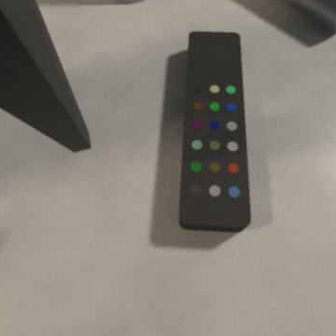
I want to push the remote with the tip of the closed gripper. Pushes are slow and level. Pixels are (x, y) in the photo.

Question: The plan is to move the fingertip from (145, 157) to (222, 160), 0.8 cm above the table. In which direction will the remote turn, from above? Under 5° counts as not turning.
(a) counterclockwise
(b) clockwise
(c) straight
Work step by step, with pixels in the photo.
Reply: In the photo, it goes mostly right.
The center of mass is at (213, 118).
The push's line passes below the center of mass.
Pushing right, below the center of mass, turns it counterclockwise.
Answer: a
